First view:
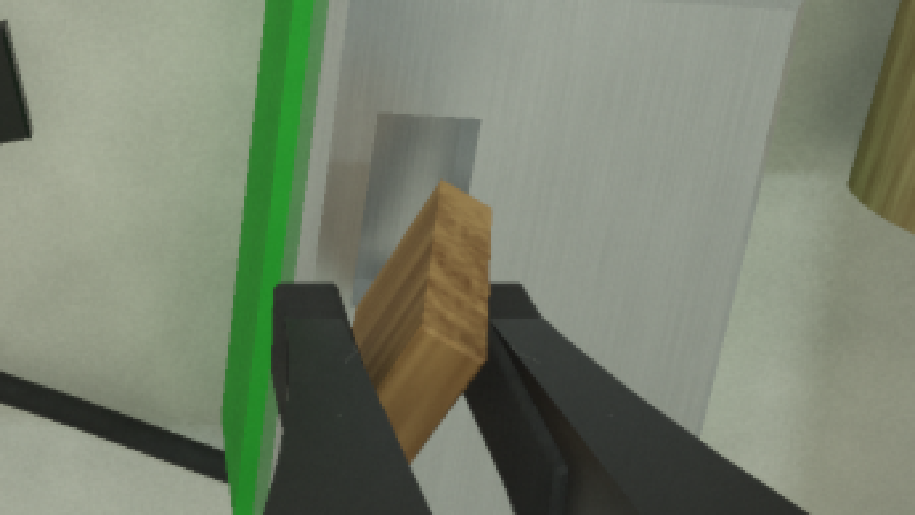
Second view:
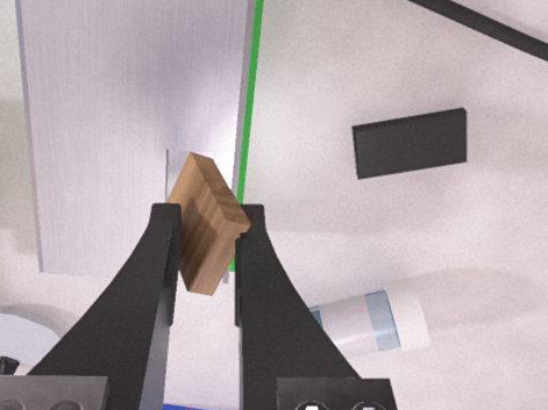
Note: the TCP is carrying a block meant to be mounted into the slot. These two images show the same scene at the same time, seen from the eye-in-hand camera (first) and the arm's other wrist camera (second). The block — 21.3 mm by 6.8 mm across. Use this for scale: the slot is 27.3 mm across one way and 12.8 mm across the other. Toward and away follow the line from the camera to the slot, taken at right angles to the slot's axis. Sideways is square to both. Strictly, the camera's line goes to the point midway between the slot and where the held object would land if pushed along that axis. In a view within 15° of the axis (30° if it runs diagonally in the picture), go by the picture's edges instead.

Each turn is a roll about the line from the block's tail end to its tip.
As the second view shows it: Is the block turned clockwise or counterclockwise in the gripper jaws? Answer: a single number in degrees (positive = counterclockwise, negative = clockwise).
-26
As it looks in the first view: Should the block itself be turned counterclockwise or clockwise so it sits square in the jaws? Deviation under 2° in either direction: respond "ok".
Counterclockwise
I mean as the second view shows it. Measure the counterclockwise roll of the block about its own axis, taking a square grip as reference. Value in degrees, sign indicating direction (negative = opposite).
-26
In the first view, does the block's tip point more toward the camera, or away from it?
Away
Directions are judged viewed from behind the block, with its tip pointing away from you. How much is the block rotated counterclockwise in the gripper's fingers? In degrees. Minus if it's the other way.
-26
